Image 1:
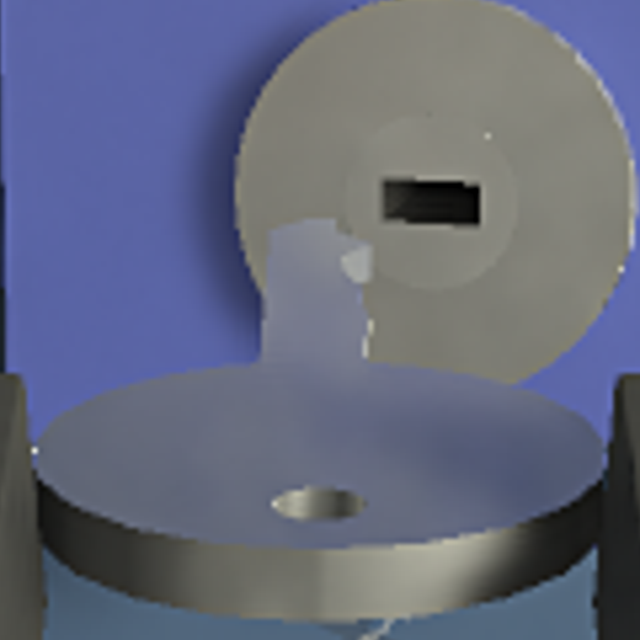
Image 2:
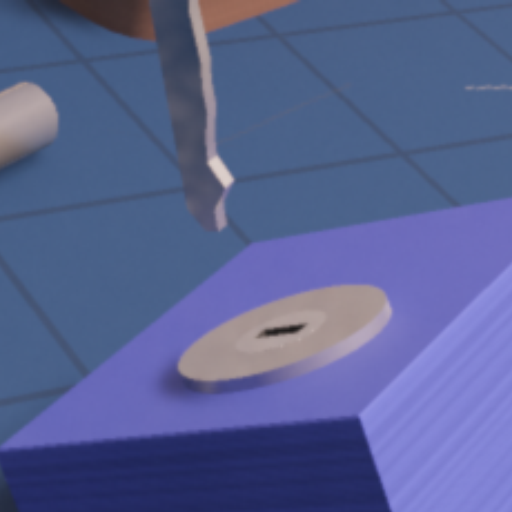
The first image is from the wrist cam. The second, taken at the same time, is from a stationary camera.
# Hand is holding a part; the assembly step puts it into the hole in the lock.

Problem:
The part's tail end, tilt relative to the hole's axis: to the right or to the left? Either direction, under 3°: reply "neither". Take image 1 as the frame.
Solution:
Right
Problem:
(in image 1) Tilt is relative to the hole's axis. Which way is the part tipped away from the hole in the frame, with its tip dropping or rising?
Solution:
rising
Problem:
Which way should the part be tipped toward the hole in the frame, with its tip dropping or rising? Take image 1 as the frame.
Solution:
dropping
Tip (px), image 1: (319, 236)
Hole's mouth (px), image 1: (430, 202)
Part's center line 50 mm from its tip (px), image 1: (319, 511)
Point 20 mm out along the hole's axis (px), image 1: (369, 252)
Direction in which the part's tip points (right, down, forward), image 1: [0.00, -0.38, 0.92]
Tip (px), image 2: (216, 227)
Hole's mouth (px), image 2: (280, 331)
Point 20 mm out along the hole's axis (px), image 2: (231, 188)
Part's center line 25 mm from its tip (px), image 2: (183, 42)
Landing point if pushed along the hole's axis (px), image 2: (253, 334)
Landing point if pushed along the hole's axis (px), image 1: (370, 199)
